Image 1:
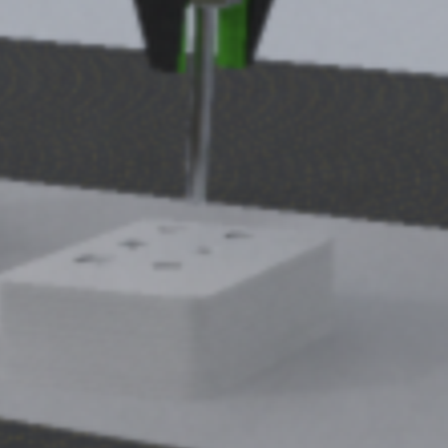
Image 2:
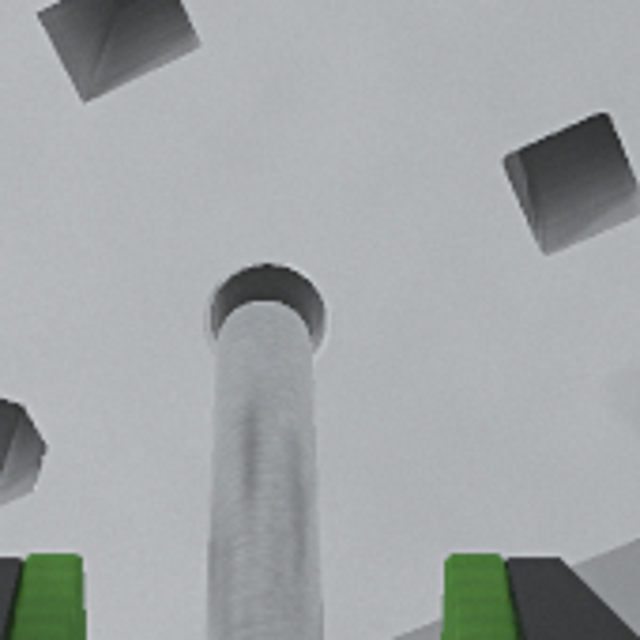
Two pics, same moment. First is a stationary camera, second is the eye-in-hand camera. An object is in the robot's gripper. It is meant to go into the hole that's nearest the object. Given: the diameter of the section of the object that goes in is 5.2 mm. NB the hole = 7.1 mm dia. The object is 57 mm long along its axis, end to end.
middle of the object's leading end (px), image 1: (195,206)
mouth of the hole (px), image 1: (204,250)
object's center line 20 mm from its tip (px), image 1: (199,124)
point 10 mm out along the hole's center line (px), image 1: (204,209)
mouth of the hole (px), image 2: (268,322)
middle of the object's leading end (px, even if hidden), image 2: (264,329)
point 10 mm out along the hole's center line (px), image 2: (262,385)
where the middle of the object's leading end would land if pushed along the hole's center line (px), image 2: (269,267)
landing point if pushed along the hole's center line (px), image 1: (195,247)
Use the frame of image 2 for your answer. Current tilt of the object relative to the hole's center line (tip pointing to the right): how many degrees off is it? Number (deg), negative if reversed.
-2
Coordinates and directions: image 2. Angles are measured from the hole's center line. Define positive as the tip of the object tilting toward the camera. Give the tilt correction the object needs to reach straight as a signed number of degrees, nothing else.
-3
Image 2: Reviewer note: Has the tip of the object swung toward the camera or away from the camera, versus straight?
The tip has swung 3° toward the camera.
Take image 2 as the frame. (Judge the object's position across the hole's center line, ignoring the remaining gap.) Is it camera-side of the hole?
Yes.
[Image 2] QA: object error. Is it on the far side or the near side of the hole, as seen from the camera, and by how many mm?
Near side, 3 mm
